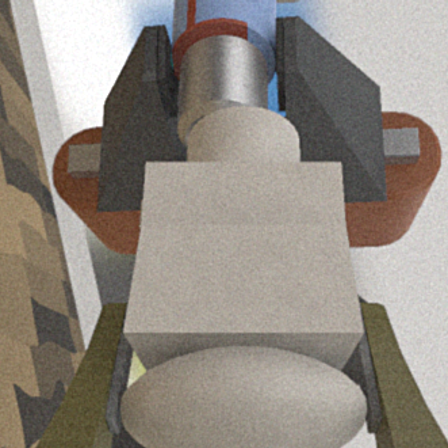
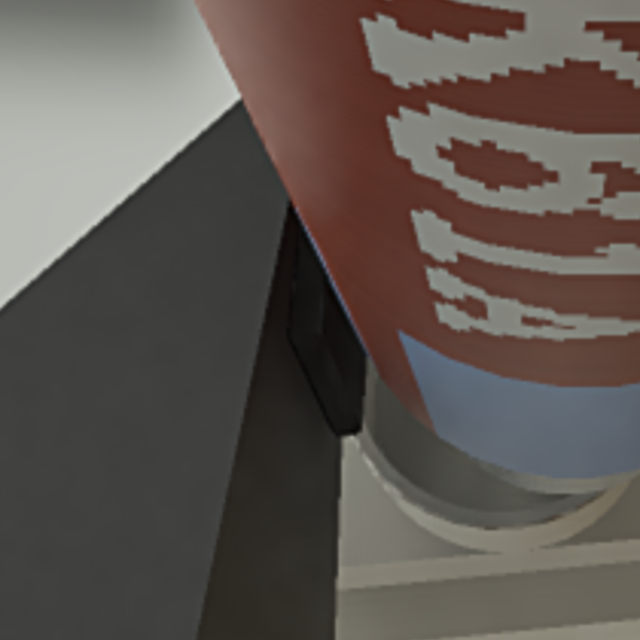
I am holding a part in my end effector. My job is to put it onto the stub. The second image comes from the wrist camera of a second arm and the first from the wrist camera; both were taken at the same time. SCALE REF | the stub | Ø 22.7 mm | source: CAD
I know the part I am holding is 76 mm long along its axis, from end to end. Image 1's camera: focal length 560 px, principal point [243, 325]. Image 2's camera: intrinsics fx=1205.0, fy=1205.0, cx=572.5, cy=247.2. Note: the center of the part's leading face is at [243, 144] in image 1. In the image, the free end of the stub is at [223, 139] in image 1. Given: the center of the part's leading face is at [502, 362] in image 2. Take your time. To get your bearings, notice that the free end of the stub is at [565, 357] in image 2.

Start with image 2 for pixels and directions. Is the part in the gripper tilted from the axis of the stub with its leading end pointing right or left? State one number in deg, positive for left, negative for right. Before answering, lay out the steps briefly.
Leading end at [502, 362]
50 mm back along its center line: [514, 471]
If it were straight, that would be at [514, 471]
The difference has a component of 0.0 px left
At about 8.26 px/mm, that's 0.0 / 8.26 = 0.0 mm
Its back end leans asin(0.0 / 50) = 0° that way
=> 0
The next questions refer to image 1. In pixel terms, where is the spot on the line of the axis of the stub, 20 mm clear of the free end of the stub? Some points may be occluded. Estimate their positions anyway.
[222, 209]
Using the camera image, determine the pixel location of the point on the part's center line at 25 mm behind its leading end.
[243, 234]
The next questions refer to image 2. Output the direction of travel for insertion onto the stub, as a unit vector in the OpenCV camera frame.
[0.03, -0.35, -0.93]
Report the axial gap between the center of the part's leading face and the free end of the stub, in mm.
2.2 mm
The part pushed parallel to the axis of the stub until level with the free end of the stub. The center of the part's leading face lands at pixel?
[501, 354]
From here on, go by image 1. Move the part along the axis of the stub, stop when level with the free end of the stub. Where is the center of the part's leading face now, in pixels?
[243, 137]
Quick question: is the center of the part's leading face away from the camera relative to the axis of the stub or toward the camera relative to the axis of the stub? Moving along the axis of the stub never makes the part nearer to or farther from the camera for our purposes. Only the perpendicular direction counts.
toward
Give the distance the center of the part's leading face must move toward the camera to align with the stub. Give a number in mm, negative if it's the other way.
-0.8
